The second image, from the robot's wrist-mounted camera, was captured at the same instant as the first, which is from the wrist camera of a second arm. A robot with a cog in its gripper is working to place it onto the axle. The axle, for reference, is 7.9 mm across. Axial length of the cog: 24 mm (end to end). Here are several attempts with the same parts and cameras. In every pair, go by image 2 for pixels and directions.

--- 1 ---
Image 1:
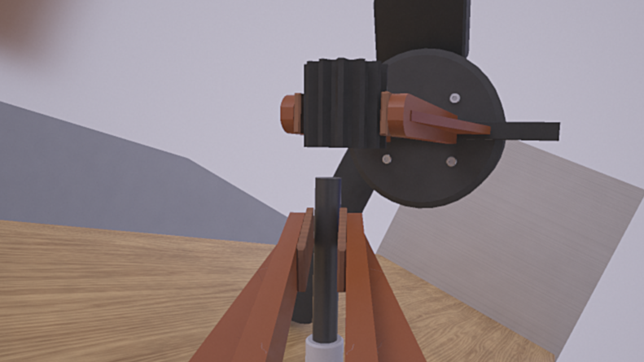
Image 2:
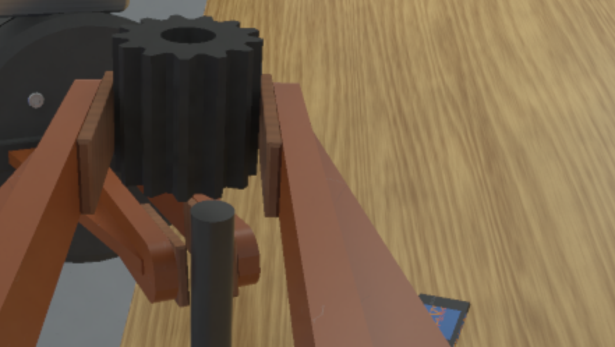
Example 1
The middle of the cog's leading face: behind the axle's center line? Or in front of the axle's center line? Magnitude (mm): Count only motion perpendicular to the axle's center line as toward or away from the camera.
in front, 1.0 mm

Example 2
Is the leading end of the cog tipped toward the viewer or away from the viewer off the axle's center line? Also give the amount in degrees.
0°

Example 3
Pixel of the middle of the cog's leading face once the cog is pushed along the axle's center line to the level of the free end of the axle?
[186, 213]

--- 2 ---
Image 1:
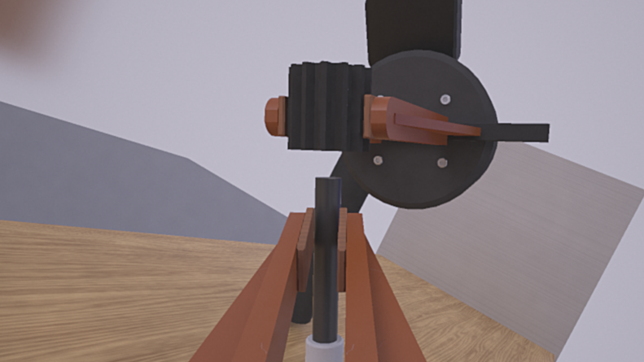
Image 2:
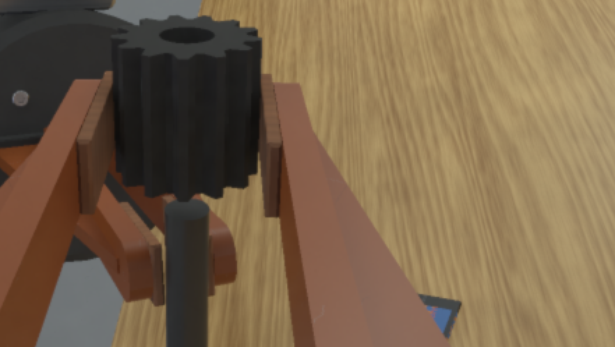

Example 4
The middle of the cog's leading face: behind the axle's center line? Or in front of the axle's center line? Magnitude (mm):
0.0 mm

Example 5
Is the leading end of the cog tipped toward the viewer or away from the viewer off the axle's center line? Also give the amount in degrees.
0°

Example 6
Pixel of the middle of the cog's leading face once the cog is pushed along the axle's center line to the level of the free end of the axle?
[187, 208]

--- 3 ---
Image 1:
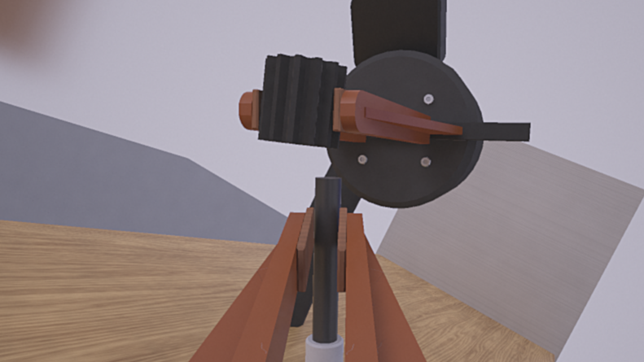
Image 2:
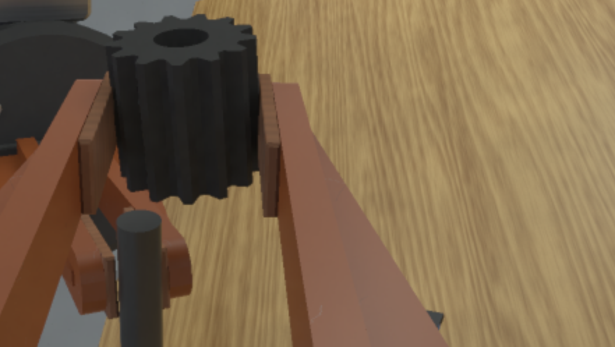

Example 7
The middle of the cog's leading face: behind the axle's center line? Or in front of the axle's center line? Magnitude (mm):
behind, 0.9 mm

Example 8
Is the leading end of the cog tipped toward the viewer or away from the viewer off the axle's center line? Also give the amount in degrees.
away, 3°

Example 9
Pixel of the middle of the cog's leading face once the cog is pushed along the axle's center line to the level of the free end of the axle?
[191, 216]

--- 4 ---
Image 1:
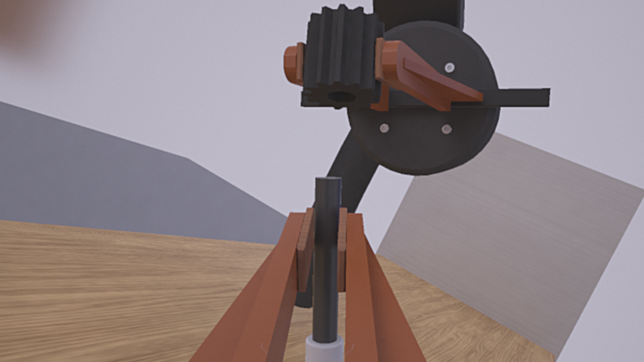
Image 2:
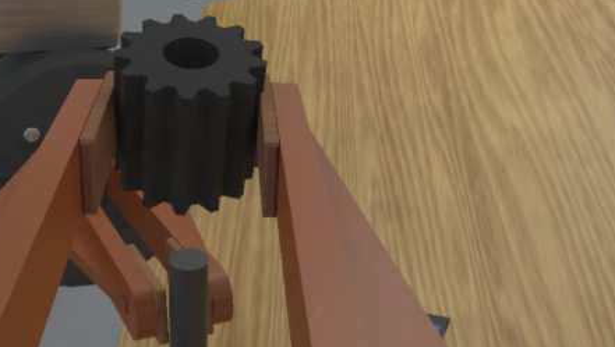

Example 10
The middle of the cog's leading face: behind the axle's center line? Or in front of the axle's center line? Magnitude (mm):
in front, 8.5 mm

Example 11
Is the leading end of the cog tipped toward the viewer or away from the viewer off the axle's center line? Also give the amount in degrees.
away, 15°

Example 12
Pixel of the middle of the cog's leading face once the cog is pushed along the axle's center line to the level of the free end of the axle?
[184, 284]

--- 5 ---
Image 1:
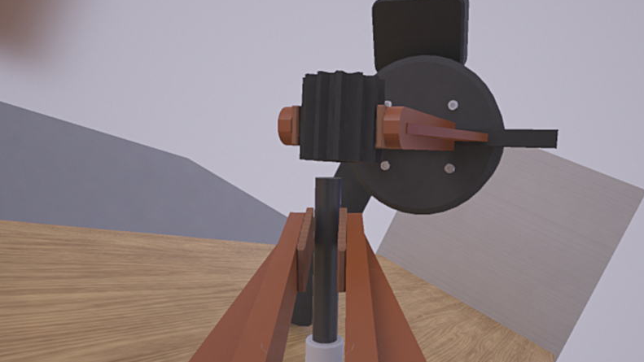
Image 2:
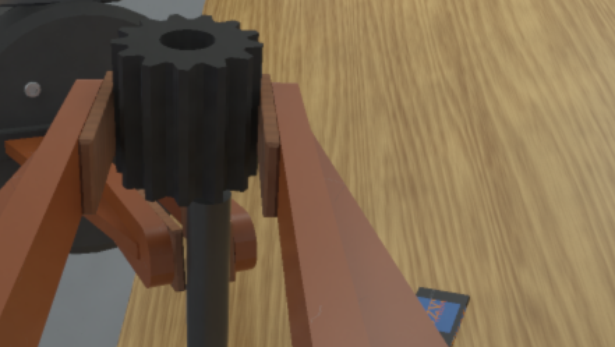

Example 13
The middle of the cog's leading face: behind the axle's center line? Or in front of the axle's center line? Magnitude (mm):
behind, 0.1 mm

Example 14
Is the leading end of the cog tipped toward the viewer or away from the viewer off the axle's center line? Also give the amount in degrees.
away, 4°

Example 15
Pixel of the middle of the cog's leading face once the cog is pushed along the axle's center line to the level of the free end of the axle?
[187, 193]
